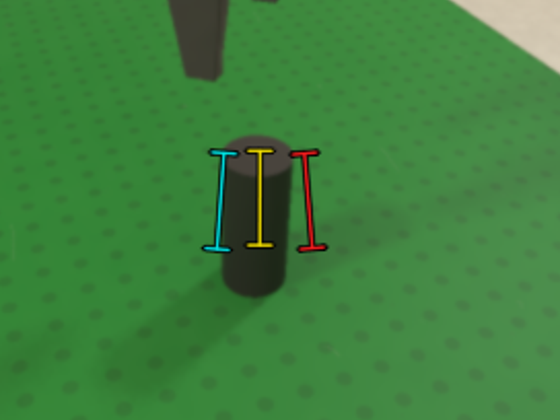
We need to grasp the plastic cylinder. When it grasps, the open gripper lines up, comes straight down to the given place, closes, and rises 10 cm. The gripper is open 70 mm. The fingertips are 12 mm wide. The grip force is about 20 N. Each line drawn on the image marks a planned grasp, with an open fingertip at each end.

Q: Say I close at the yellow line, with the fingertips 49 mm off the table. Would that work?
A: Yes
